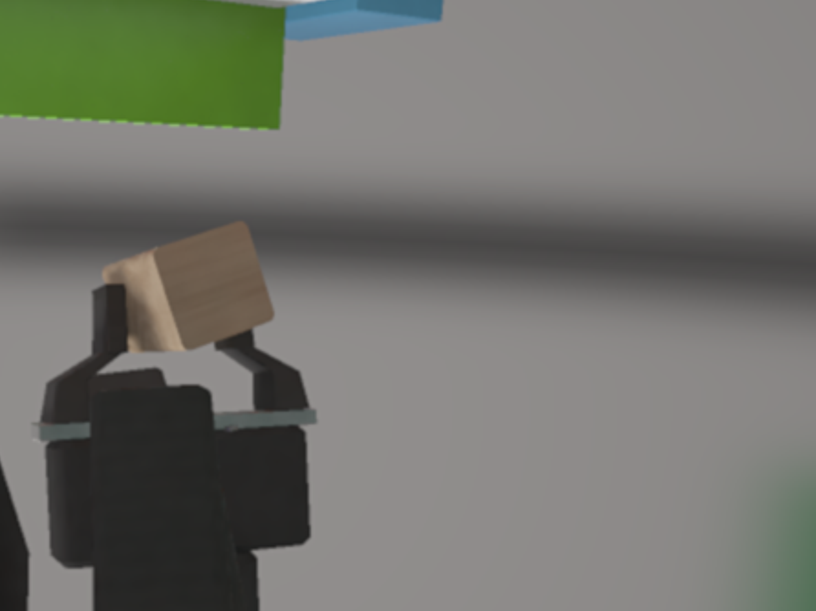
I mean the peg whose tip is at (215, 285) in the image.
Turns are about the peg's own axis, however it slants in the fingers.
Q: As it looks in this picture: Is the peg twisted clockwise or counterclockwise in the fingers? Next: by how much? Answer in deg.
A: counterclockwise, 17 deg
